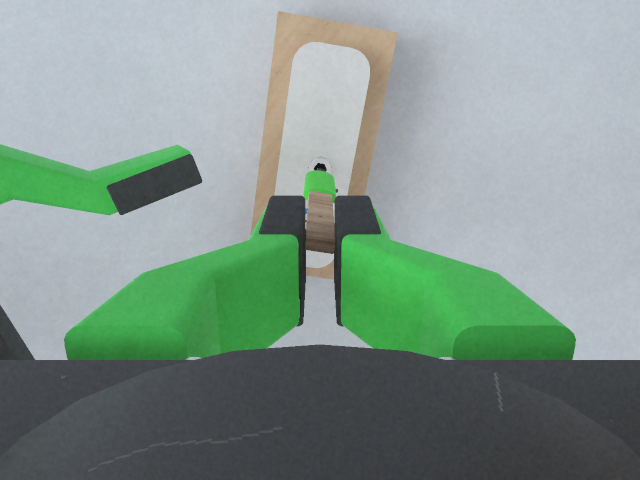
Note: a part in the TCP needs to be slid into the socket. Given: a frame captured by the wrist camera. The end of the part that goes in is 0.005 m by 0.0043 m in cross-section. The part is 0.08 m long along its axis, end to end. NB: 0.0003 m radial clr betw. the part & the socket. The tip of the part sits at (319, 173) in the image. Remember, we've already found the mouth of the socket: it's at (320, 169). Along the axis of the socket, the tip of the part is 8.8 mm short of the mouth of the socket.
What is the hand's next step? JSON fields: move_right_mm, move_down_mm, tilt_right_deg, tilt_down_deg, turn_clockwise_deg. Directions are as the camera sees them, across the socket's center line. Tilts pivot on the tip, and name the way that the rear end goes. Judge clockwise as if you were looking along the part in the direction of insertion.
{"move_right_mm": 0.2, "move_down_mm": 0.3, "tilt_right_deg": 0, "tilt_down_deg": 0, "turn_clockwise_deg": 0}
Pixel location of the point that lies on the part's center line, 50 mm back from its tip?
(319, 211)
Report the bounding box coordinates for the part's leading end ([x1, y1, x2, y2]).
[314, 168, 325, 179]
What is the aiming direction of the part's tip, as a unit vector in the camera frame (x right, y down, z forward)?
[0.00, -0.36, 0.93]
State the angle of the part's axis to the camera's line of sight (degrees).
14 degrees
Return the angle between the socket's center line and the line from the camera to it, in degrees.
14 degrees
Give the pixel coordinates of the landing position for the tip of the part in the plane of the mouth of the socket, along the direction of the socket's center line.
(319, 168)
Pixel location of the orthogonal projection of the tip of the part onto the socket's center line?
(320, 174)
